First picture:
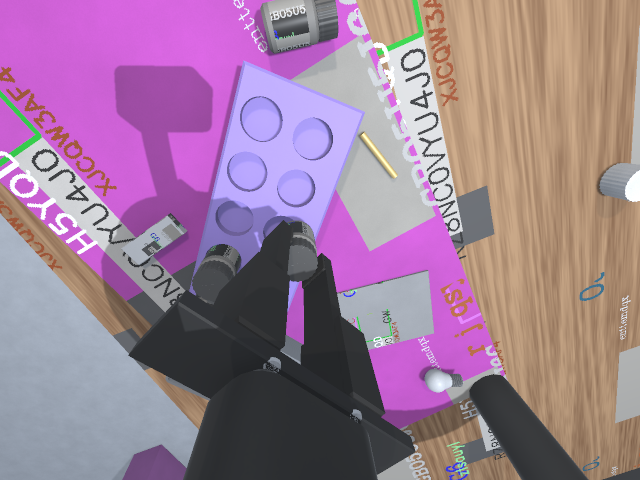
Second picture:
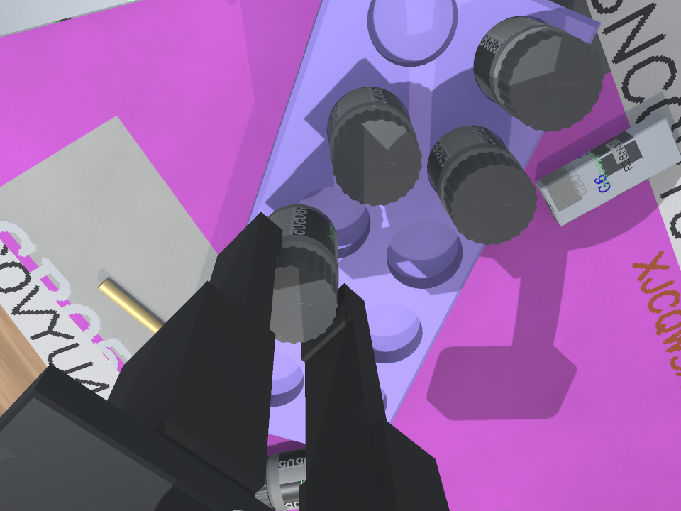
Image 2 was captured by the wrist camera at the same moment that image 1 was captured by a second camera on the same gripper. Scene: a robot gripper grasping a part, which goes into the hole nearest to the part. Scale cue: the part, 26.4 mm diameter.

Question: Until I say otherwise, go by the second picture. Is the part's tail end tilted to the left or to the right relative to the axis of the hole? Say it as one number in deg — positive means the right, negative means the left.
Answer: 0

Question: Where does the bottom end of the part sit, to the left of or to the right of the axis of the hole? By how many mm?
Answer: Left, 11.2 mm

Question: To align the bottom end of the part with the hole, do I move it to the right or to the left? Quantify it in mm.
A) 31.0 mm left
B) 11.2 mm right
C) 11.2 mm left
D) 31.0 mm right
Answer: B

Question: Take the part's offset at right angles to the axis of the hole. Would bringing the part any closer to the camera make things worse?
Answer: No
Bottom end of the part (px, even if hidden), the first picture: (296,236)
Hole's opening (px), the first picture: (281,232)
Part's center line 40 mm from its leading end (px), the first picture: (297,260)
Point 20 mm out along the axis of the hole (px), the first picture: (280,243)
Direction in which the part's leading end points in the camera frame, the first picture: [-0.09, -0.39, 0.92]
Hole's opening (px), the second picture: (331,224)
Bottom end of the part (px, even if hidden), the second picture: (298,238)
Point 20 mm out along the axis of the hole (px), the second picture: (331,248)
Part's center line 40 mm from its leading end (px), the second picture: (293,297)
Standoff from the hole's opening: 9.7 mm
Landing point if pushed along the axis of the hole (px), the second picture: (299,226)
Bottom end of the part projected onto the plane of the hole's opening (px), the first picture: (295,231)
